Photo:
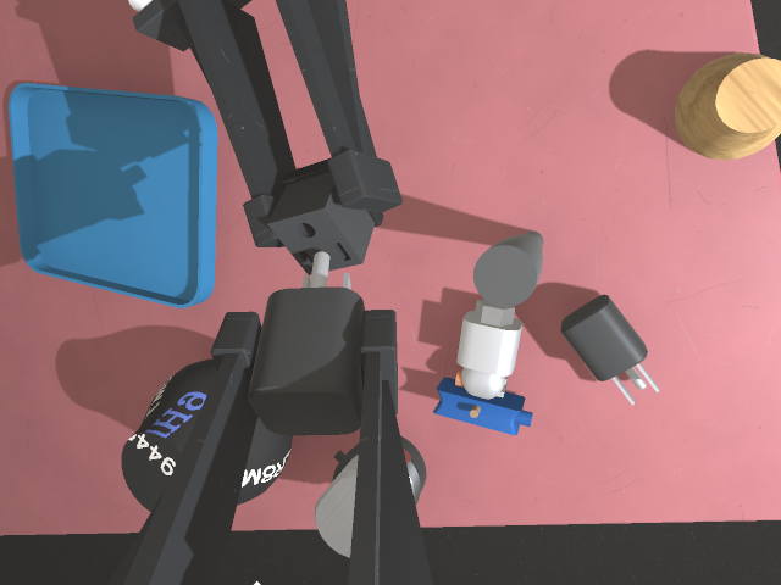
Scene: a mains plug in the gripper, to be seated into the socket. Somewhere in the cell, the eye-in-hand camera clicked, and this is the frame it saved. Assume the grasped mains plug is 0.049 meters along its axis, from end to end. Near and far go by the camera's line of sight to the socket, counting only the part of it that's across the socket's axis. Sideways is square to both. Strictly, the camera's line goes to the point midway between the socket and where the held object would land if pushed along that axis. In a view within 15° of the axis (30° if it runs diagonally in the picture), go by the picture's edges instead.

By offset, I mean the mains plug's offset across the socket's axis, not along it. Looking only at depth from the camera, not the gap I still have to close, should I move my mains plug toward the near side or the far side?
Toward the near side.
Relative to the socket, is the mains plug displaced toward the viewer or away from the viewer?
Away from the viewer
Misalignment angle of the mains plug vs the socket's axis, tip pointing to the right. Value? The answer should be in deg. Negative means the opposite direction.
-10
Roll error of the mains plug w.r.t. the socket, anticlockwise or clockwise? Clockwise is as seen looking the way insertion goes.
clockwise
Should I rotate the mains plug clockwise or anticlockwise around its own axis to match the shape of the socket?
anticlockwise
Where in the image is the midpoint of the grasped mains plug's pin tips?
(325, 268)
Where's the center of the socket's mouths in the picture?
(315, 244)
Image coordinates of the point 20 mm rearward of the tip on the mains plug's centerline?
(319, 320)
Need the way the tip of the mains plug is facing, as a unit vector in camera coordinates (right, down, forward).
[0.01, -0.78, 0.63]
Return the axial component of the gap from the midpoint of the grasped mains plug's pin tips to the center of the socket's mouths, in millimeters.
1.8 mm
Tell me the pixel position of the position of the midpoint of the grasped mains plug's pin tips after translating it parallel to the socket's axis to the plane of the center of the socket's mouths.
(326, 264)
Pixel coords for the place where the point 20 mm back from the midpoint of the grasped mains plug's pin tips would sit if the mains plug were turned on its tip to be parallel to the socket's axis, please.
(307, 318)
